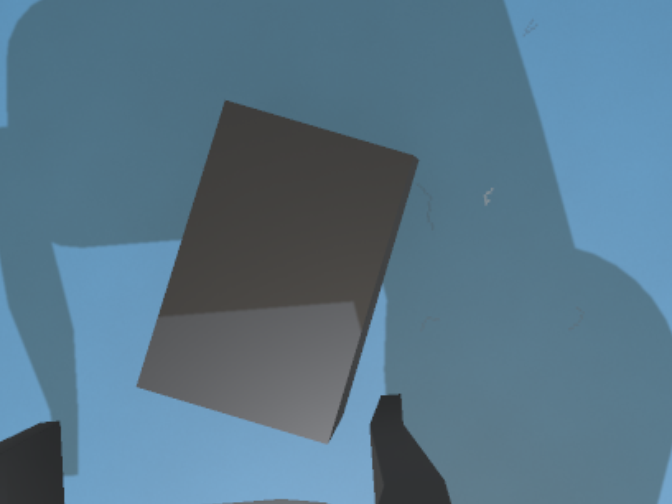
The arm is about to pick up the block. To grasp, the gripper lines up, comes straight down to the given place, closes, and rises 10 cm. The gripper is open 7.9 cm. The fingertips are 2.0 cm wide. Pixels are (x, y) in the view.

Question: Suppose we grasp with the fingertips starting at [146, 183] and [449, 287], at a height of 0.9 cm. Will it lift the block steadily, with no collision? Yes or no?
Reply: Yes
